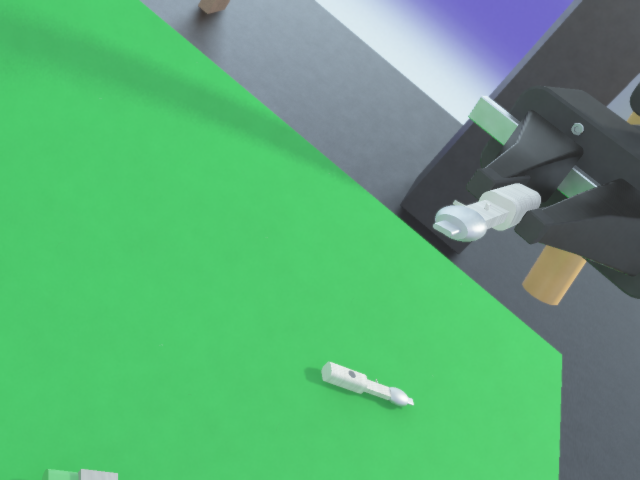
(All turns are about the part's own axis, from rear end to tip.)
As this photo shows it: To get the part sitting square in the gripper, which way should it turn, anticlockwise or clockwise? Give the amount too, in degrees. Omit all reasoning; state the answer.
12° clockwise
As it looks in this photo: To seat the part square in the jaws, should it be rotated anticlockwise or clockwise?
Clockwise
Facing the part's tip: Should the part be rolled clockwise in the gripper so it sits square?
Yes
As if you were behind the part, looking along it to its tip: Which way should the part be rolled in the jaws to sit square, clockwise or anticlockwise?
Anticlockwise
